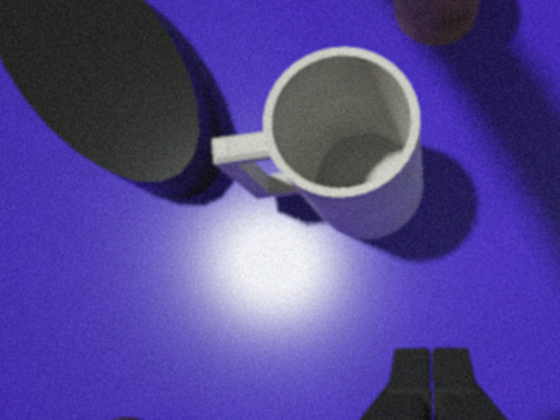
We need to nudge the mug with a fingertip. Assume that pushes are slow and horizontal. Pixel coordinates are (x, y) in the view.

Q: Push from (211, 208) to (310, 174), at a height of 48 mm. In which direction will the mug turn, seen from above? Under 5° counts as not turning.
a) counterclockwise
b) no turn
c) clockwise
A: b
